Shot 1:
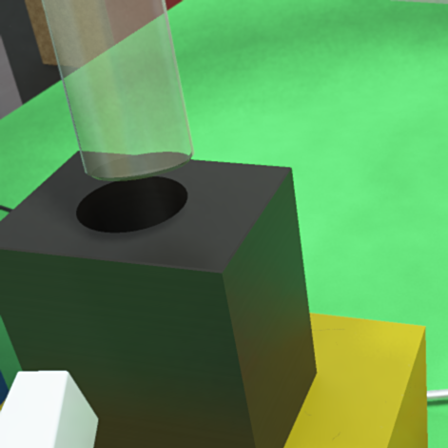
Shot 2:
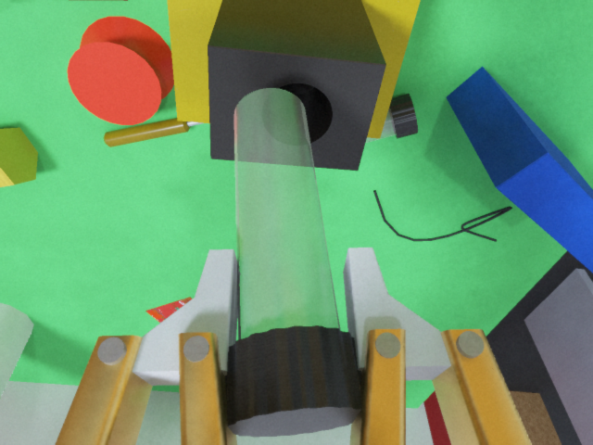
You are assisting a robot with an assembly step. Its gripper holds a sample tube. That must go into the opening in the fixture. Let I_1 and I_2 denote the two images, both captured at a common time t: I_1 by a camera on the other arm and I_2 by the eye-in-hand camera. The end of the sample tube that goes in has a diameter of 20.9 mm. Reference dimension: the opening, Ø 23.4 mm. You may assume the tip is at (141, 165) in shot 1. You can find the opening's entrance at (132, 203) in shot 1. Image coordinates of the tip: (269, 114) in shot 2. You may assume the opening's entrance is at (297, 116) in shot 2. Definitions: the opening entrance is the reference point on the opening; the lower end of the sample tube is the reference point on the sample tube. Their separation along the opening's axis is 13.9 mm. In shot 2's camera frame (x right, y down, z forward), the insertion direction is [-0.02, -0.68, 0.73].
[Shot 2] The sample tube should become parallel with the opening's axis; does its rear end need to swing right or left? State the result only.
left
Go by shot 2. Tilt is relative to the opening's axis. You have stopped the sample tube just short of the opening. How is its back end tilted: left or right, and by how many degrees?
Right, 5°
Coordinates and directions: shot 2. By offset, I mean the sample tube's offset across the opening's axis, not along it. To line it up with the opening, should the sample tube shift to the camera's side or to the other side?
the other side
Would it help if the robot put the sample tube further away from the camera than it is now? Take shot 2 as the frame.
Yes
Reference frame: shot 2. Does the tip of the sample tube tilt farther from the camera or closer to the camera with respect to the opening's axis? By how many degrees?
closer, 11 degrees
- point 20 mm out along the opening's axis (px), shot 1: (110, 116)
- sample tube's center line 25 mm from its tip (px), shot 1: (111, 32)
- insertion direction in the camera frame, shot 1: [0.05, 0.80, 0.60]
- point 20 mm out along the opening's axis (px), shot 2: (298, 151)
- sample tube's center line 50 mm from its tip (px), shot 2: (283, 265)
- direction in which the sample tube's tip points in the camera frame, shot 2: [-0.10, -0.81, 0.58]
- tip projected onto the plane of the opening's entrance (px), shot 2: (271, 91)
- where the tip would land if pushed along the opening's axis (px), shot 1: (155, 226)
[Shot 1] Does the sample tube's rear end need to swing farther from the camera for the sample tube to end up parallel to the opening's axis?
no
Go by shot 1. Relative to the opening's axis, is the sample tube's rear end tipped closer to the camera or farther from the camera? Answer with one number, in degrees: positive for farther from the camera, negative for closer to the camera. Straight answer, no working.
12
